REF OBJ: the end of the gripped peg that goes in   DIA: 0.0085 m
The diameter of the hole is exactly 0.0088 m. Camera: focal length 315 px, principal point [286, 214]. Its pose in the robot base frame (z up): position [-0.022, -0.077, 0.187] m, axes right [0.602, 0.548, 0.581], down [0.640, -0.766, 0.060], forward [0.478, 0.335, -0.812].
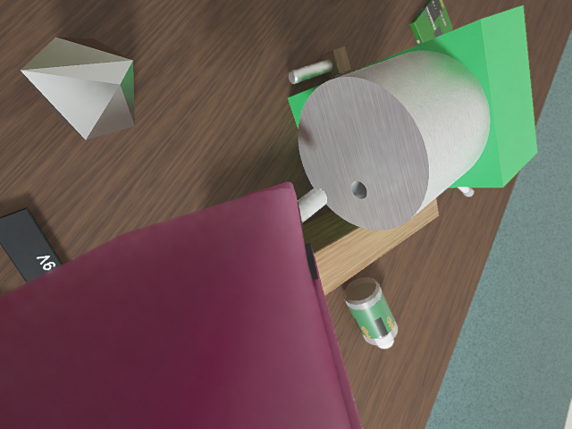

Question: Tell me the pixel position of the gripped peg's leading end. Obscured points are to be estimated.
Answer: [321, 195]
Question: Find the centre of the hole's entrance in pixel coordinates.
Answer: [358, 190]
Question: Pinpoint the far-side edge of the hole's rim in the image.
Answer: [353, 193]
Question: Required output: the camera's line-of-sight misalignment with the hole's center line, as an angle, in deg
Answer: 47
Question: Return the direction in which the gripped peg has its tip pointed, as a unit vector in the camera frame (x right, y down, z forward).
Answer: [0.72, -0.55, 0.43]
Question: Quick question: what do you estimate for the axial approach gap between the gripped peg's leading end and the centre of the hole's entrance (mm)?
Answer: 17
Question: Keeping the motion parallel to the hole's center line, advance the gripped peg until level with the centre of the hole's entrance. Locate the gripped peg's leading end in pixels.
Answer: [346, 179]
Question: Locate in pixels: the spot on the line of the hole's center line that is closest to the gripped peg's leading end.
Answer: [334, 206]
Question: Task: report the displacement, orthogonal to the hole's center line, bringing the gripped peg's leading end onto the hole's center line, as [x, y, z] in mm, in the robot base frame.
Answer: [4.8, -2.1, 5.7]
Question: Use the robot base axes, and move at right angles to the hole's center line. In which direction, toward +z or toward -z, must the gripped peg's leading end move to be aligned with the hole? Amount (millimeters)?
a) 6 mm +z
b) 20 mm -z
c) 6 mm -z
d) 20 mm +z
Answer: a
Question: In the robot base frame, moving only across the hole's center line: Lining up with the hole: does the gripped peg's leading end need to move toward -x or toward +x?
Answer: +x
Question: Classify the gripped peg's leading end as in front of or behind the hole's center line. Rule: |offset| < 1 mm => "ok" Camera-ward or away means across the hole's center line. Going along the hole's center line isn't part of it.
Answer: behind
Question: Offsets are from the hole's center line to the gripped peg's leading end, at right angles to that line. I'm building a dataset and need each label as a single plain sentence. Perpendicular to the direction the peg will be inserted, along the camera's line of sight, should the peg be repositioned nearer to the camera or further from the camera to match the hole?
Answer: It should be repositioned nearer to the camera.
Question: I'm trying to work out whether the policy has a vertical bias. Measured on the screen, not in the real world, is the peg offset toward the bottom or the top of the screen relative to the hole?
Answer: Top
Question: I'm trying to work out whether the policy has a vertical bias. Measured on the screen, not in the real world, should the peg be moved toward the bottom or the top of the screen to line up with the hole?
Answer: Bottom
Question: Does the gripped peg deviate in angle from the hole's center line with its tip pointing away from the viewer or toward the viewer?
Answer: toward
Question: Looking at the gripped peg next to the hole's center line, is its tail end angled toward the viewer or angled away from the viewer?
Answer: away
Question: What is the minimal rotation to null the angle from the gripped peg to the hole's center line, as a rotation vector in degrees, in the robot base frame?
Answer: [-2, 1, -7]
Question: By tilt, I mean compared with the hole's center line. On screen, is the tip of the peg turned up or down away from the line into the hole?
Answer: up
